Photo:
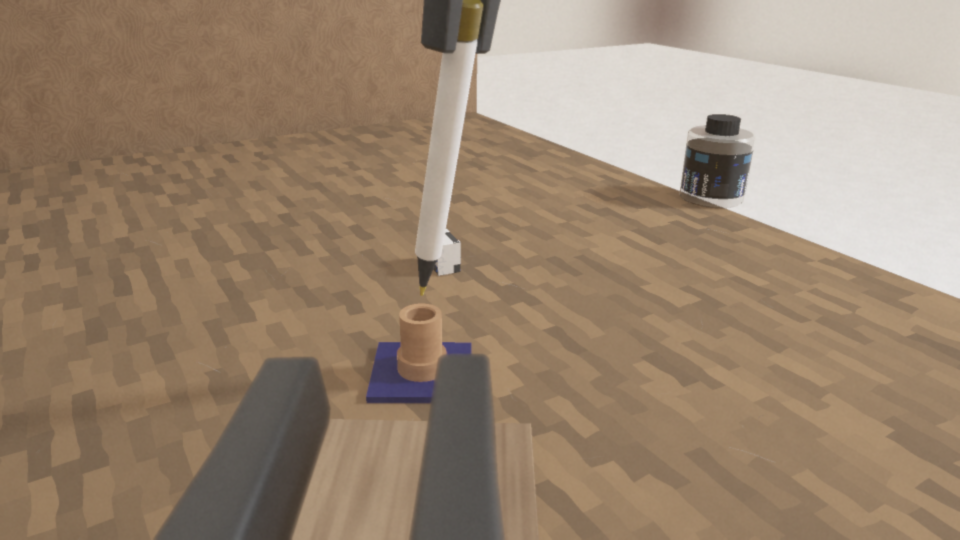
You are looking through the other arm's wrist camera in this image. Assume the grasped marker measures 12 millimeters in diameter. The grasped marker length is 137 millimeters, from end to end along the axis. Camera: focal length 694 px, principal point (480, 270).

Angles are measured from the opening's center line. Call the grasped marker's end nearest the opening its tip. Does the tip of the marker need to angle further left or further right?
Further right
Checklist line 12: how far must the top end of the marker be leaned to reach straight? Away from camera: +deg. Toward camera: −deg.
12°
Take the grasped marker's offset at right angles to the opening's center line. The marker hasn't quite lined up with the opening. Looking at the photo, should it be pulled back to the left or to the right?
It should be pulled back to the left.
